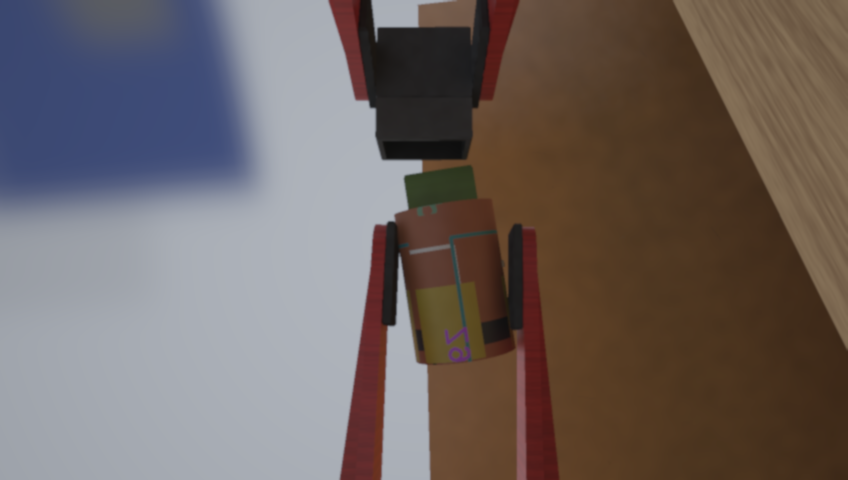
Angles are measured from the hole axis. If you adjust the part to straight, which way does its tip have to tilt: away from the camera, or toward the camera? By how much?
Away from the camera, 7 degrees
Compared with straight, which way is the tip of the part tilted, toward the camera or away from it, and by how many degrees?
Toward the camera, 7°
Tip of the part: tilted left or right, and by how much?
Left by 8°
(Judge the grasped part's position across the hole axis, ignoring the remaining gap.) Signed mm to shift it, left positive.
2.8 mm
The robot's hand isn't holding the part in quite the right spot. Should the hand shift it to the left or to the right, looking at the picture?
It should shift it to the left.
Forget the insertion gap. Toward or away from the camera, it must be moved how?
Toward the camera
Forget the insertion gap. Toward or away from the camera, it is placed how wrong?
Too far away from the camera
